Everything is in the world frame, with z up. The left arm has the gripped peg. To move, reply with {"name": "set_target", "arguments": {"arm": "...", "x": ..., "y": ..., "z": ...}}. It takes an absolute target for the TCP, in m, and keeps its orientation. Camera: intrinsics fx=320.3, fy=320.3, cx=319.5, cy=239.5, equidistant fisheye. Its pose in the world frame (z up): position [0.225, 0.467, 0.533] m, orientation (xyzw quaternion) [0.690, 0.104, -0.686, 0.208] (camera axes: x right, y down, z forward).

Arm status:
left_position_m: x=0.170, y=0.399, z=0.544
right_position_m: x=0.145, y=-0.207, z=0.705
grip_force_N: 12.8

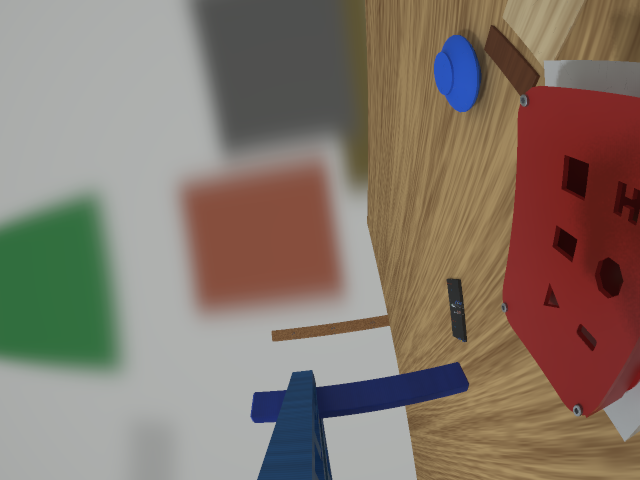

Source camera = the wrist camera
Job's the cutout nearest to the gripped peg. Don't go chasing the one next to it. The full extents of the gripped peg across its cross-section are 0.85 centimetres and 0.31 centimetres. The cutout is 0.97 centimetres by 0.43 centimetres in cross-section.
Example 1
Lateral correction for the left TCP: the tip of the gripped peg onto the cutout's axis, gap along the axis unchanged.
{"name": "set_target", "arguments": {"arm": "left", "x": 0.171, "y": 0.399, "z": 0.544}}
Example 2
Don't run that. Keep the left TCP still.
{"name": "set_target", "arguments": {"arm": "left", "x": 0.170, "y": 0.399, "z": 0.544}}
